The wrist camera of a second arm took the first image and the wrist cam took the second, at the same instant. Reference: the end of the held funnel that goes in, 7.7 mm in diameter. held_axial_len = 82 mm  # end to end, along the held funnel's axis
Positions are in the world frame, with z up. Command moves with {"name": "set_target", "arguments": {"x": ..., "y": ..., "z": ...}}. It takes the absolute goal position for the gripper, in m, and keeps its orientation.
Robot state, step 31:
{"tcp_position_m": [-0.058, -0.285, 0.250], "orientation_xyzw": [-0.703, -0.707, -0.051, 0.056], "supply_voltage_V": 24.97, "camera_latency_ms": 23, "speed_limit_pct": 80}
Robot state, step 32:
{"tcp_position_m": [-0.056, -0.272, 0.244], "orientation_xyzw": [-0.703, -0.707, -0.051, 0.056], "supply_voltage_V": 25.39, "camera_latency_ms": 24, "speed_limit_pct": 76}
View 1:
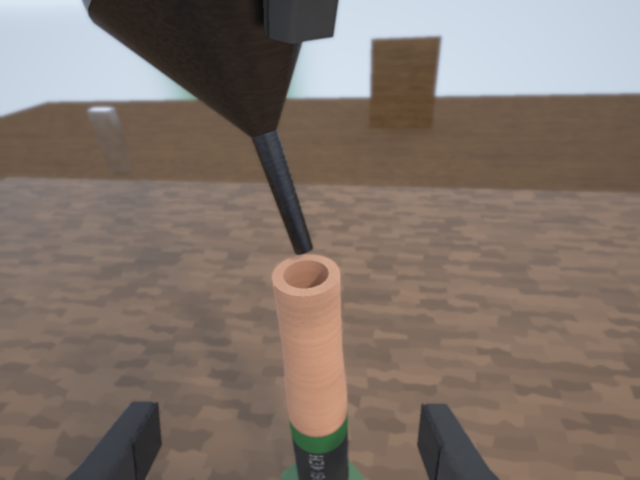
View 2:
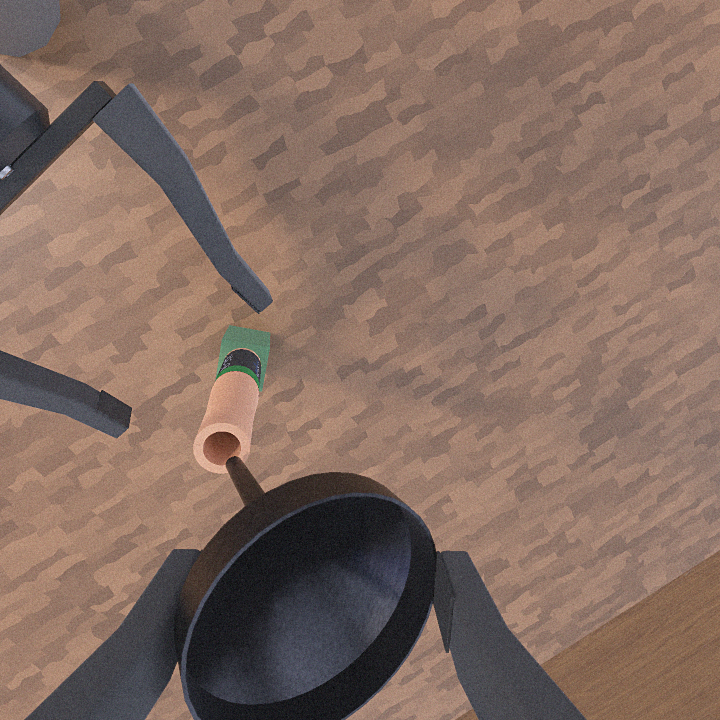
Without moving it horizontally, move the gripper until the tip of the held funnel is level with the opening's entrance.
{"name": "set_target", "arguments": {"x": -0.056, "y": -0.272, "z": 0.240}}
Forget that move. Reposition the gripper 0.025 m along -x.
{"name": "set_target", "arguments": {"x": -0.081, "y": -0.272, "z": 0.244}}
